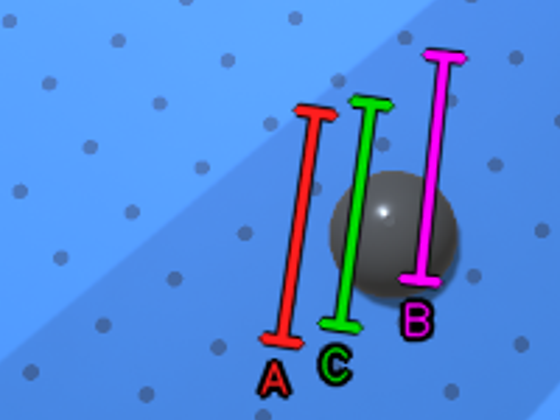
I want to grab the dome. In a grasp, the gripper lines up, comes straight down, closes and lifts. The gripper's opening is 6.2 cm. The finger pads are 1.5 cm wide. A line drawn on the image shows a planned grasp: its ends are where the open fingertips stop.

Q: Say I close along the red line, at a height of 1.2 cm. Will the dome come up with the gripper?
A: No.
